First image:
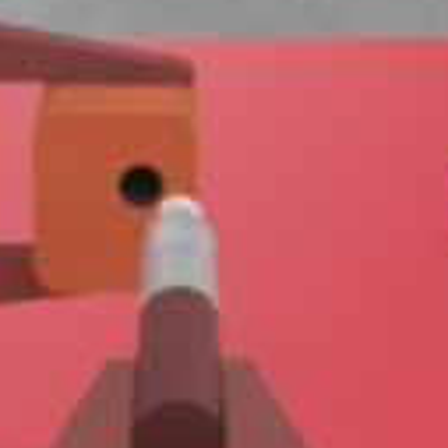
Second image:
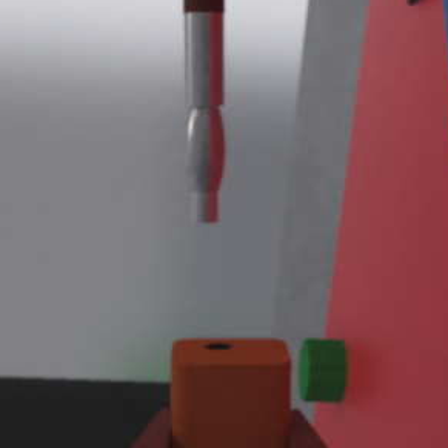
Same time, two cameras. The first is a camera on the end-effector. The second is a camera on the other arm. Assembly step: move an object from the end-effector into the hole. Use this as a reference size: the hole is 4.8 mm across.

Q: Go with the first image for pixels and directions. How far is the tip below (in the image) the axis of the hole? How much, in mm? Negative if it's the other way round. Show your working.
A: Tip at [179, 217], hole at [141, 186]
Gap along the axis ≈ 21.4 mm
Pushed straight in, it lands at [179, 165]
Its miss has a component of 20.8 px toward the top of the picture
Scale that way ≈ 9.12 px/mm
Offset = 20.8 / 9.12 = 2.3 mm
=> -2.3
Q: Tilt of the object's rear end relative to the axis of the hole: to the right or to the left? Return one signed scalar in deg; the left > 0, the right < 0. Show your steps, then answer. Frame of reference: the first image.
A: Tip at [179, 217]
50 mm back along its center line: [178, 385]
If it were straight, that would be at [178, 385]
The difference has a component of 0.0 px to the left
At about 12.88 px/mm, that's 0.0 / 12.88 = 0.0 mm
Its rear end leans asin(0.0 / 50) = 0° that way
=> 0
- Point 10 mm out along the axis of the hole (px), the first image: [139, 210]
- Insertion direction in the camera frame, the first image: [-0.02, -0.25, 0.97]
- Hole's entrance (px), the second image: [218, 346]
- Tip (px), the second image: [205, 221]
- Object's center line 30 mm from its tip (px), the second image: [204, 41]
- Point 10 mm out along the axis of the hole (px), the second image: [218, 290]
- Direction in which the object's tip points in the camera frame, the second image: [0.00, 0.97, 0.25]
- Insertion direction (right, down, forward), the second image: [0.00, 0.97, 0.25]
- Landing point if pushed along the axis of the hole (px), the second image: [205, 341]
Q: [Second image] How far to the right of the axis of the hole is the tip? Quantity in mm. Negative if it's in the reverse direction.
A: -2.3
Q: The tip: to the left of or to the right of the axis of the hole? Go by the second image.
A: Left
